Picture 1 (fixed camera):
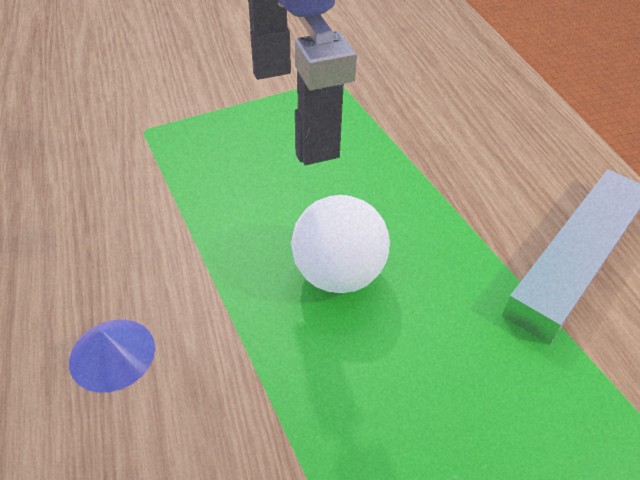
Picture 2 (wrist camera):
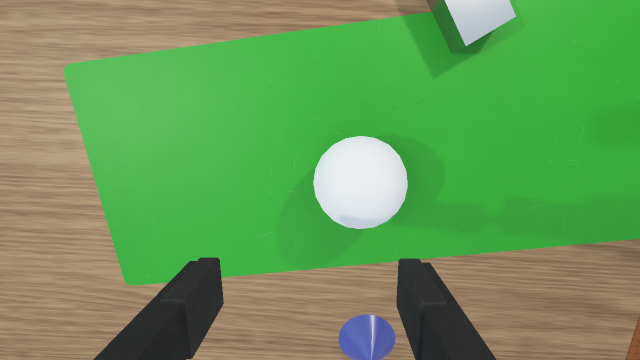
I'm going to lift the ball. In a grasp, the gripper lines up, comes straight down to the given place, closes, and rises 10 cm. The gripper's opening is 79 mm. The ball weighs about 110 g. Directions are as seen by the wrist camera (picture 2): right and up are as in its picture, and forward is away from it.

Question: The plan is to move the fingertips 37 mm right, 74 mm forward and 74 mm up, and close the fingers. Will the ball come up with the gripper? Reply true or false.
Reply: false

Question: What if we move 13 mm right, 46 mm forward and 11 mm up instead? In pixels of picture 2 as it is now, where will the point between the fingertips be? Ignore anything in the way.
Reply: (333, 237)

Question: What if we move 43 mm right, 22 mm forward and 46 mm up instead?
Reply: (391, 179)

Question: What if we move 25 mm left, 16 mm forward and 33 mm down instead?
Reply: (260, 336)

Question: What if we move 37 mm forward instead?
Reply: (311, 259)

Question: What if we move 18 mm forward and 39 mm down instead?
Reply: (310, 345)

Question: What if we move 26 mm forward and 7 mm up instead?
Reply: (310, 252)

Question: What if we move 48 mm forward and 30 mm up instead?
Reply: (311, 205)

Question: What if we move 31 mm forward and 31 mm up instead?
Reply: (310, 206)
